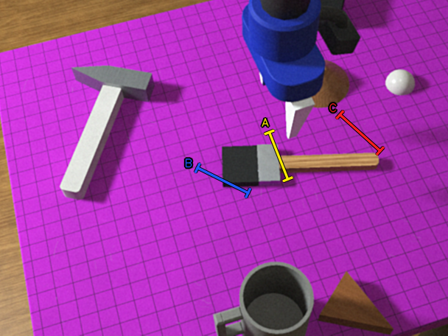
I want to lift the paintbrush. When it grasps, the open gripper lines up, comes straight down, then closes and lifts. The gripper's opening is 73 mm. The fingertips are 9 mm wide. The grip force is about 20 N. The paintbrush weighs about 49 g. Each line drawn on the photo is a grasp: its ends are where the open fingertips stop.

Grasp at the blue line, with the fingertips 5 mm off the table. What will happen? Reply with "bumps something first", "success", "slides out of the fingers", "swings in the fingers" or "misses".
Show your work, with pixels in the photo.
Open fingertips: (197, 167) and (248, 192)
Way in: clear.
The fingers overlap it by 7 mm from their tips.
They meet a corner or a slope.
That's too steep for friction to hold.
Answer: slides out of the fingers
